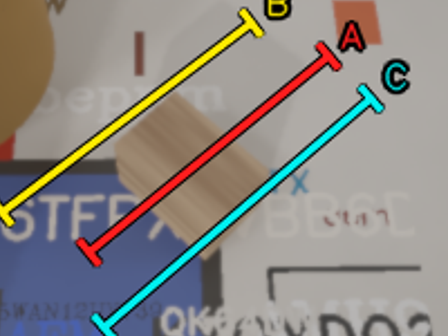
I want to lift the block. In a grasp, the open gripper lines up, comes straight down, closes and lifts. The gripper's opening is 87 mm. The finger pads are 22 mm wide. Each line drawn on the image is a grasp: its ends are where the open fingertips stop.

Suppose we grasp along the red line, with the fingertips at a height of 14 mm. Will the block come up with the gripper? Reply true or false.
true
